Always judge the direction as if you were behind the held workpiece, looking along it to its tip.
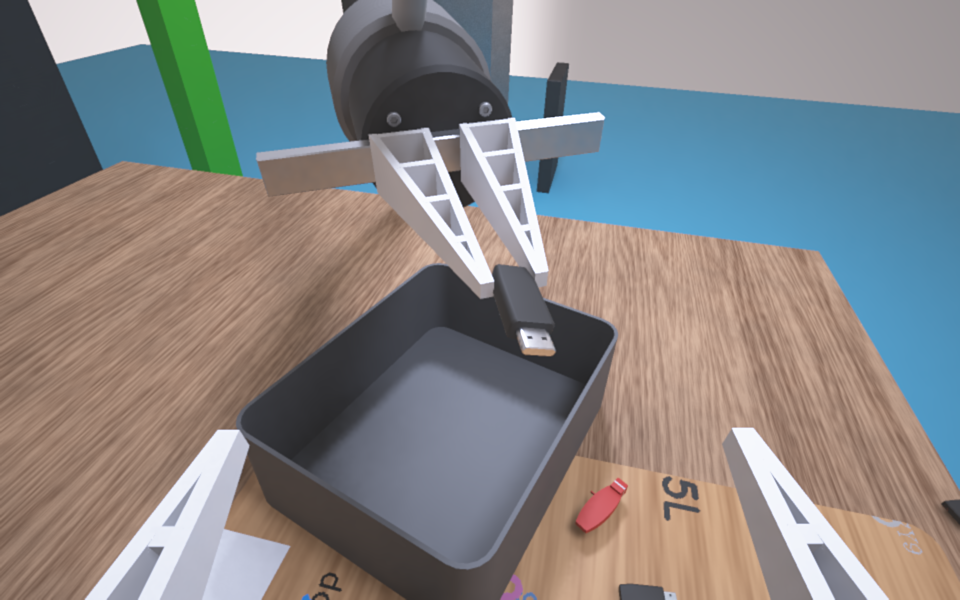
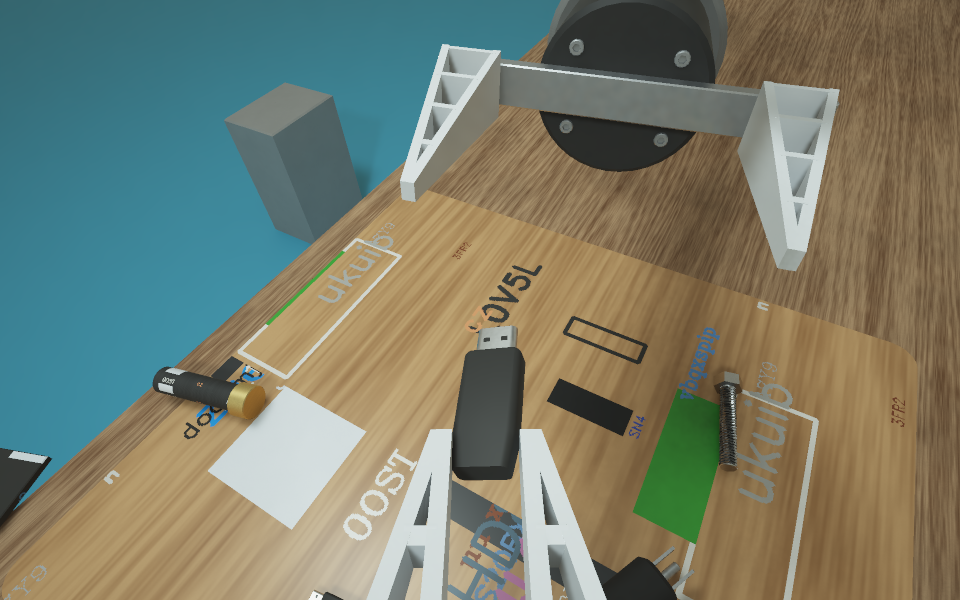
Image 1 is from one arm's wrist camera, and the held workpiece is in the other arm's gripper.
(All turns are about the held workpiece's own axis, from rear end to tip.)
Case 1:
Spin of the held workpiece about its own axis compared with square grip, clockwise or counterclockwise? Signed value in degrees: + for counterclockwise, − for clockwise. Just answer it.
16

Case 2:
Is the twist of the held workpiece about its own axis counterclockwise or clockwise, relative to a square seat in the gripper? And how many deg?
16° counterclockwise

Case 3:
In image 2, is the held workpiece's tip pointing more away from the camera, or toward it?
away
